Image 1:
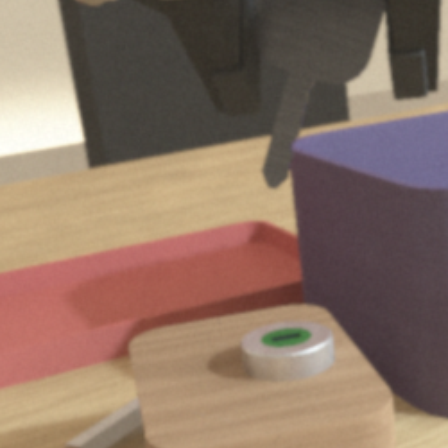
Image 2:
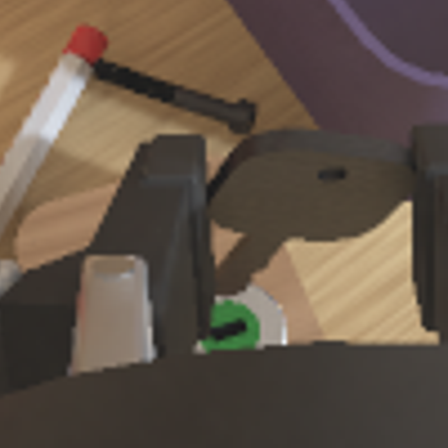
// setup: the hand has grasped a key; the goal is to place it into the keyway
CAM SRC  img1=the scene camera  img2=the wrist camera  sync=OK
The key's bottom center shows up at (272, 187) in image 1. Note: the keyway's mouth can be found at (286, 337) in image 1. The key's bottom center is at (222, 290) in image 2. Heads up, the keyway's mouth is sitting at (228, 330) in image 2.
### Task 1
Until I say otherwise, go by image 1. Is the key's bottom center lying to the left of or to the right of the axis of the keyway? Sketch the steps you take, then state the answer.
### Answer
Bottom at (272, 187), keyway at (286, 337)
Gap along the axis ≈ 36.8 mm
Pushed straight in, it lands at (289, 338)
Its miss has a component of 3.4 px to the right
Scale that way ≈ 4.2 px/mm
Offset = 3.4 / 4.2 = 0.8 mm
So: right

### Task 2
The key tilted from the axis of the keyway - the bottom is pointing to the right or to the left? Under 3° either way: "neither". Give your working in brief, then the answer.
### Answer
Bottom at (272, 187)
30 mm back along its center line: (309, 55)
If it were straight, that would be at (256, 50)
The difference has a component of 53.1 px to the right
At about 4.64 px/mm, that's 53.1 / 4.64 = 11.4 mm
Its back end leans asin(11.4 / 30) = 22° that way, so its bottom points to the left
So: left
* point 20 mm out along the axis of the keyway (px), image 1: (276, 257)
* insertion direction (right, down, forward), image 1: [0.08, 0.93, 0.36]
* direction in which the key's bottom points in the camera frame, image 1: [-0.30, 0.93, 0.23]
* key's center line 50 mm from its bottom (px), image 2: (343, 149)
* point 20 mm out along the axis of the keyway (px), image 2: (222, 307)
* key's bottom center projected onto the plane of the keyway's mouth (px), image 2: (233, 335)

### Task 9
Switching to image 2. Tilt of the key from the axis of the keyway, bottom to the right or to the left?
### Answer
left

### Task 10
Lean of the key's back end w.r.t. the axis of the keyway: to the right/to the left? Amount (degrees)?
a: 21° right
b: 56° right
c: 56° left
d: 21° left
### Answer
a

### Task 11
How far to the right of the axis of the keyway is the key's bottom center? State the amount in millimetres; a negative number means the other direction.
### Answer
1.1
